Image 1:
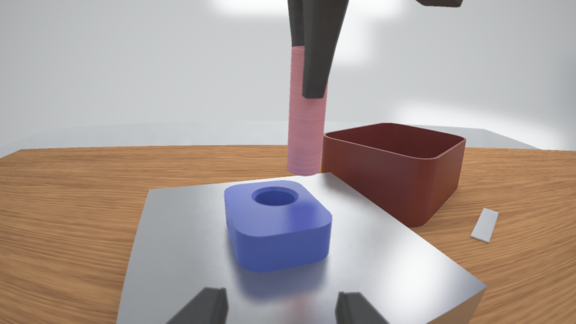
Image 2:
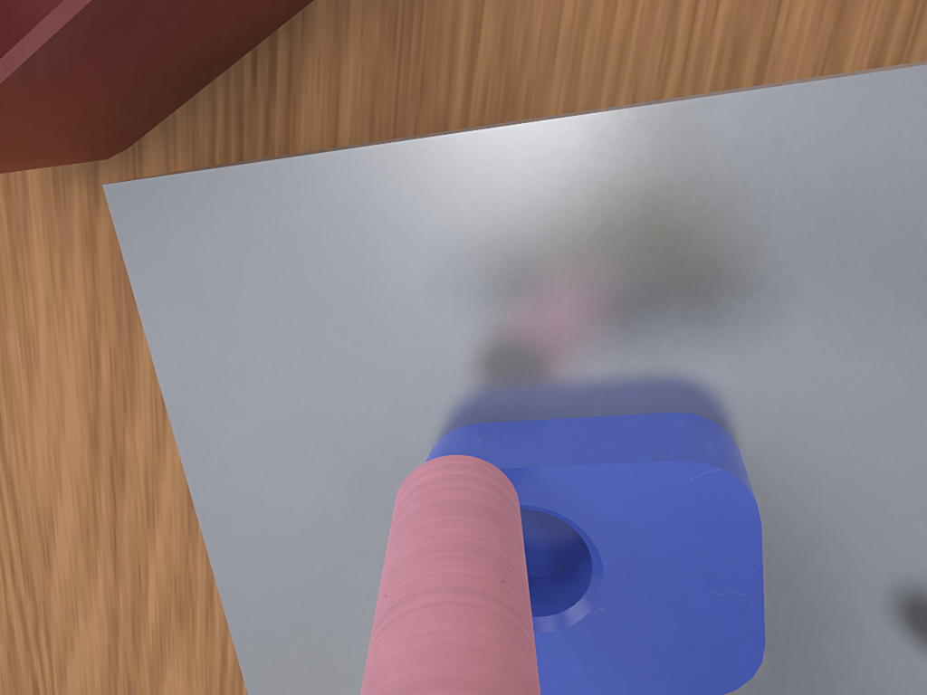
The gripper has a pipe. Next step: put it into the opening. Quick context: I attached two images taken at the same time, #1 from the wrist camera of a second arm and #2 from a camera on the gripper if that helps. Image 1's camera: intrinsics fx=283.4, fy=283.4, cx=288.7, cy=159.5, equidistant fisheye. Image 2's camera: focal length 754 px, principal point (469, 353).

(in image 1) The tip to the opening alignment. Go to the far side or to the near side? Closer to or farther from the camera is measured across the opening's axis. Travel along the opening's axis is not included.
near side
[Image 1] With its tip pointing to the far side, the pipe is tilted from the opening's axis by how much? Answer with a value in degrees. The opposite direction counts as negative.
11
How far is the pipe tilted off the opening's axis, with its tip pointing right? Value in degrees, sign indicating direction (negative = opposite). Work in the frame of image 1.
-1
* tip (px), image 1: (303, 167)
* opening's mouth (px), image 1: (275, 195)
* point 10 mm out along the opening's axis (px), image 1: (275, 179)
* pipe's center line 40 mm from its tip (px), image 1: (307, 102)
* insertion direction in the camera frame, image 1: [-0.02, 0.96, 0.29]
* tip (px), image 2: (457, 510)
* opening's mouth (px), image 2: (528, 571)
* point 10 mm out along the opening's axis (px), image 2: (521, 606)
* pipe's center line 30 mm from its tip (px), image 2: (452, 643)
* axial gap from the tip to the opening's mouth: 12 mm
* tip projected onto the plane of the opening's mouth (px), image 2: (471, 474)
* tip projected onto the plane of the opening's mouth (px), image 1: (302, 186)
